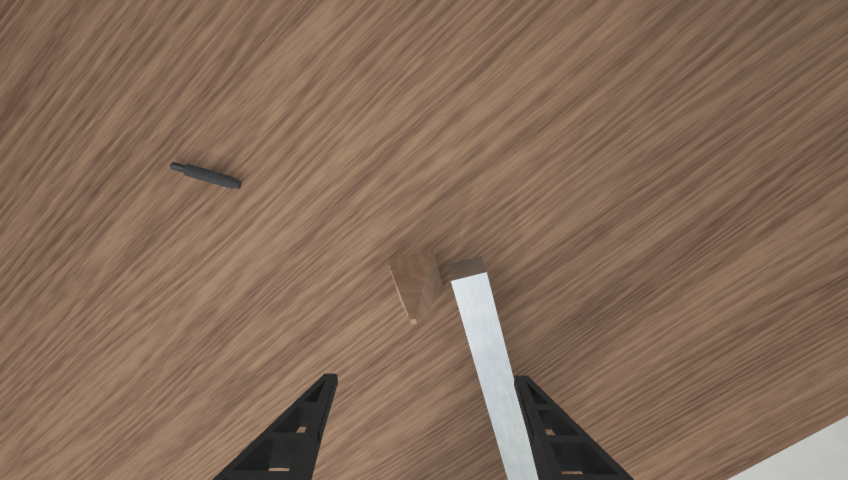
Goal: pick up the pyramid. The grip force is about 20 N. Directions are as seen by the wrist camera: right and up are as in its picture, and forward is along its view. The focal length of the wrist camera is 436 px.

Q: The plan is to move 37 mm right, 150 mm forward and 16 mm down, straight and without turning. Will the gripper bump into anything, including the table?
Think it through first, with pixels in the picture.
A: Path of the gripper's tip: (425, 379) to (475, 336)
Height above the table: 179 mm to 44 mm
Nothing is in the way.
Answer: No
